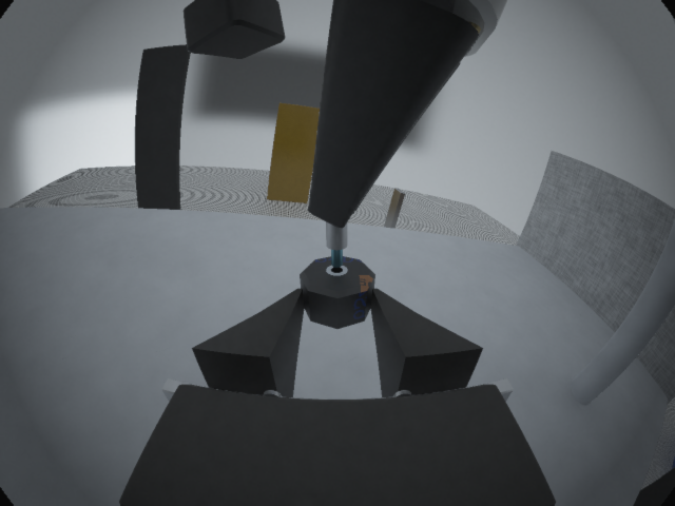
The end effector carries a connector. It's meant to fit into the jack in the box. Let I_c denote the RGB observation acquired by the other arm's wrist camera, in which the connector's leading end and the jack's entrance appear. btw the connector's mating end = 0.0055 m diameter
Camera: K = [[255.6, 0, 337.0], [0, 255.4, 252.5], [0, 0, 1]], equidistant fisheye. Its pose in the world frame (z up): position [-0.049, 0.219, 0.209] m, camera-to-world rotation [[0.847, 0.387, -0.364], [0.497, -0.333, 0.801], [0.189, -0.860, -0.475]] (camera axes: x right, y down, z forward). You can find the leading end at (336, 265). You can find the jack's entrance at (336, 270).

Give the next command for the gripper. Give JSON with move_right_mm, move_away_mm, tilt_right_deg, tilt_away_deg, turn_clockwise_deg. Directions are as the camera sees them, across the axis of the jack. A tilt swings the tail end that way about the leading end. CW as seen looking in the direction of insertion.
{"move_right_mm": 0.0, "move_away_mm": 0.0, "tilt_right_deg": 0, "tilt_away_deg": 0, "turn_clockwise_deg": 0}
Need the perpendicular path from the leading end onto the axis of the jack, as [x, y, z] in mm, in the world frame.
[0.0, 0.0, 0.0]
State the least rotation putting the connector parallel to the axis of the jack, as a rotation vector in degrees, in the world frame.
[0, 0, 0]
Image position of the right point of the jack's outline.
(343, 270)
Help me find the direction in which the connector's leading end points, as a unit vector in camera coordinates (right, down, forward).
[0.00, 0.89, 0.47]
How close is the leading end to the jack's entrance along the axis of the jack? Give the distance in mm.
2 mm
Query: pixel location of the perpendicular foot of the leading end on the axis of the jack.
(336, 265)
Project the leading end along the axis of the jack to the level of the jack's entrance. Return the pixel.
(336, 270)
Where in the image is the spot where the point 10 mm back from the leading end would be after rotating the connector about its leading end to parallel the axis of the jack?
(336, 247)
